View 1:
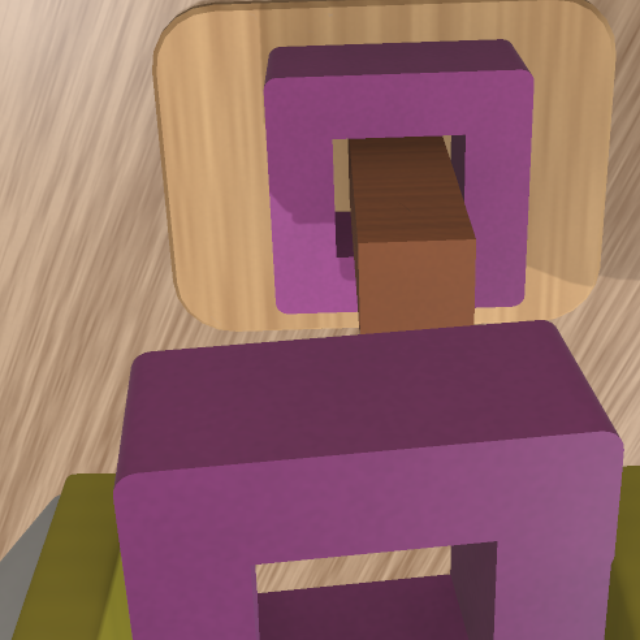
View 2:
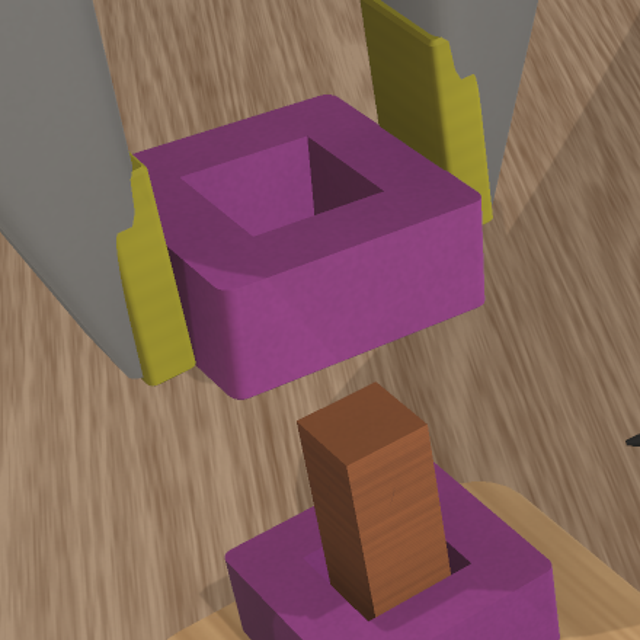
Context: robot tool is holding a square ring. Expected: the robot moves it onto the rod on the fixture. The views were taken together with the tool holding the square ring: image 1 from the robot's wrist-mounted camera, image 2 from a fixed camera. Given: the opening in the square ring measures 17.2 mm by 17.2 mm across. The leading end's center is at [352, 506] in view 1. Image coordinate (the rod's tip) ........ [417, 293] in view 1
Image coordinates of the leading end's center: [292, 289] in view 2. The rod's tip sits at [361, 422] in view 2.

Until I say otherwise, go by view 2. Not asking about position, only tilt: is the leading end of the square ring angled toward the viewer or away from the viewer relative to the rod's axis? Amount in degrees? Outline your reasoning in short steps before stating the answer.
If it were straight, the square ring would be seen about 56° from end-on
It's seen about 58° from end-on
Its tail end leans 58 - 56 = 2° away from the viewer, so its leading end points toward the viewer
Final answer: 2° toward
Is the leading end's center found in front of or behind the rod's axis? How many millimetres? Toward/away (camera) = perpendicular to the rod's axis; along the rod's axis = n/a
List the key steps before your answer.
View 2: leading end at [292, 289], rod at [361, 422]
View 1: leading end at [352, 506], rod at [417, 293]
Let g be the gap along the axis, d the offset away from view 2's camera, and s the offset to the right in view 2
s ≈ -5.4 mm
In view 2 it looks 17.3 mm out along the axis: 0.79 g + 0.61 d + 0.01 s = 17.3
In view 1 it looks 16.7 mm out along the axis: 0.51 g - 0.71 d + 0.49 s = 16.7
Solving: g = 27.7 mm, d = -7.4 mm
Final answer: 7.4 mm in front
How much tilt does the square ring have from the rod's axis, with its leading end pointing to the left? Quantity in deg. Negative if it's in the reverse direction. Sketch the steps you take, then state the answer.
Leading end at [292, 289]
10 mm back along its center line: [284, 217]
If it were straight, that would be at [278, 220]
The difference has a component of 7.0 px to the right
At about 8.62 px/mm, that's 7.0 / 8.62 = 0.8 mm
Its tail end leans asin(0.8 / 10) = 5° that way, so its leading end points to the left
Final answer: 5
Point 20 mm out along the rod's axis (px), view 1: [437, 404]
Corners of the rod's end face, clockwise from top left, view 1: [358, 243], [476, 239], [473, 340], [360, 344]
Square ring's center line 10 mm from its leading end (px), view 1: [368, 597]
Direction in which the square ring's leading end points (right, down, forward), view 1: [-0.10, -0.36, 0.93]
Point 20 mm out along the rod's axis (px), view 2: [339, 299]
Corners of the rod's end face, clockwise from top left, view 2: [296, 421], [375, 381], [427, 424], [346, 466]
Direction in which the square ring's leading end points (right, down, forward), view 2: [-0.02, 0.82, 0.57]
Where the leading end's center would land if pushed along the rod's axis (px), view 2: [327, 465]
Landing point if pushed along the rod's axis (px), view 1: [343, 330]
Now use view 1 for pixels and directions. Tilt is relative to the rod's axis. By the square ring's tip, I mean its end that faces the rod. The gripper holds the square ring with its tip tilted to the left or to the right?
The tip is tilted to the left.
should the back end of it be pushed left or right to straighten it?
left
